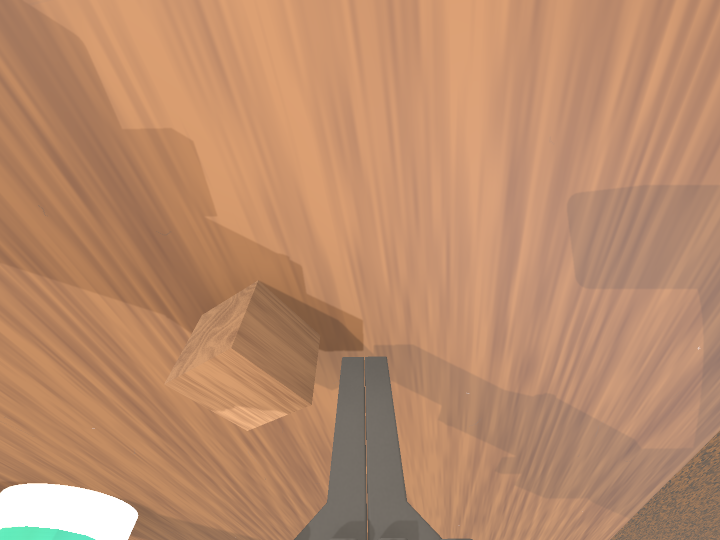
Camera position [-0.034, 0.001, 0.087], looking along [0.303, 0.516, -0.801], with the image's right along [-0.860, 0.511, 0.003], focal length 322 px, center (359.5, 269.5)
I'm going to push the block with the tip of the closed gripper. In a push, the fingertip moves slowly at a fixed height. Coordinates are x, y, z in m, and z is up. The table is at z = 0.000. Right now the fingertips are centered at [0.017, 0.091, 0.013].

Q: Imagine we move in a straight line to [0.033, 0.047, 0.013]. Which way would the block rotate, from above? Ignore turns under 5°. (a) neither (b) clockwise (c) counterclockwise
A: c
